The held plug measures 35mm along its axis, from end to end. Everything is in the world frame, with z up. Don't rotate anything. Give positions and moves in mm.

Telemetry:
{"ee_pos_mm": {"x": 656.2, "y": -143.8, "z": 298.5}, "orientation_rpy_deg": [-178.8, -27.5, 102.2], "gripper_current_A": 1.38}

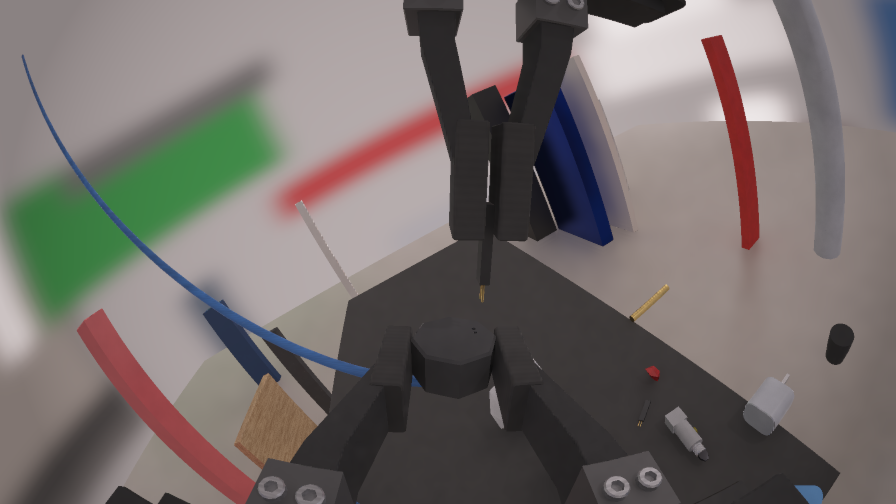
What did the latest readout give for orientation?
[-178.8, -27.5, 102.2]

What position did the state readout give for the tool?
{"x": 656.2, "y": -143.8, "z": 298.5}

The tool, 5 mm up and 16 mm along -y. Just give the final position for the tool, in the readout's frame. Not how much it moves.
{"x": 656.2, "y": -159.8, "z": 303.5}
